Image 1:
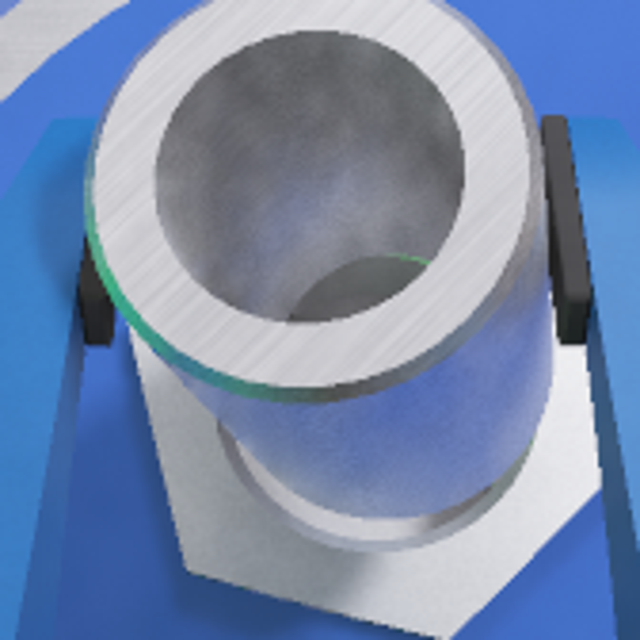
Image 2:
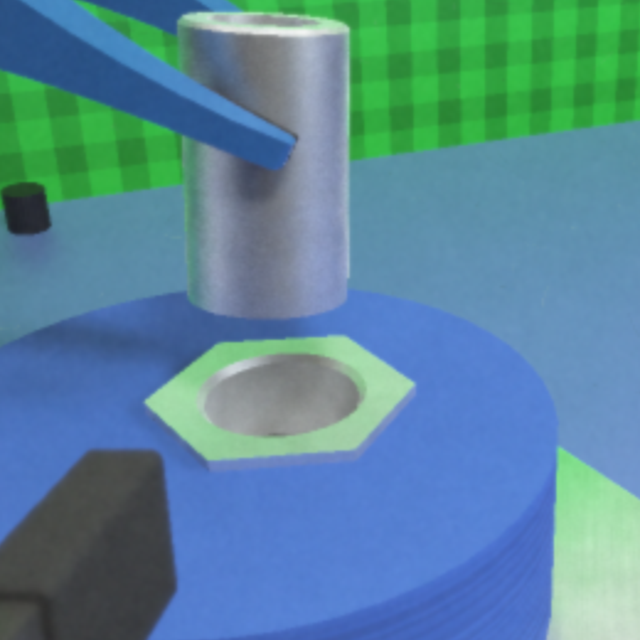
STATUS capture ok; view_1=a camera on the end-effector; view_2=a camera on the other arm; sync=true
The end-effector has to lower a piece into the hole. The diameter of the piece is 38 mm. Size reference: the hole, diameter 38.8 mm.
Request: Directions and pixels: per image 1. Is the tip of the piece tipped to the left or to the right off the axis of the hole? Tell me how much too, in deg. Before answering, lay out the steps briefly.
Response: Tip at (388, 358)
50 mm back along its center line: (331, 228)
If it were straight, that would be at (420, 240)
The difference has a component of 88.2 px to the left
At about 11.36 px/mm, that's 88.2 / 11.36 = 7.8 mm
Its tail end leans asin(7.8 / 50) = 9° that way, so its tip points to the right
Answer: 9 deg right
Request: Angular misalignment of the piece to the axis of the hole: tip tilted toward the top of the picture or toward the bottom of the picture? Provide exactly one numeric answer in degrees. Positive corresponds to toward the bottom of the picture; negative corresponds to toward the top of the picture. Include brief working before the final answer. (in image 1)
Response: Tip at (388, 358)
50 mm back along its center line: (331, 228)
If it were straight, that would be at (420, 240)
The difference has a component of 13.4 px toward the top of the picture
At about 10.78 px/mm, that's 13.4 / 10.78 = 1.2 mm
Its tail end leans asin(1.2 / 50) = 1° that way, so its tip points toward the bottom of the picture
Answer: 1
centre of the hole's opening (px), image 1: (377, 393)
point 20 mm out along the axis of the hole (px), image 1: (386, 361)
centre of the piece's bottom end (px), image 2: (268, 294)
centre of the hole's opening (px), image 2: (282, 392)
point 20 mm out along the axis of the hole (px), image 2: (276, 322)
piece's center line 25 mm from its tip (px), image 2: (267, 193)
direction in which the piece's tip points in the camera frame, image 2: [-0.07, 0.94, 0.35]
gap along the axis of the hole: 27.5 mm
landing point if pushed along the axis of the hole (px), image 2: (277, 391)
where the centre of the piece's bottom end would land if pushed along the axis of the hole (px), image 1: (375, 402)
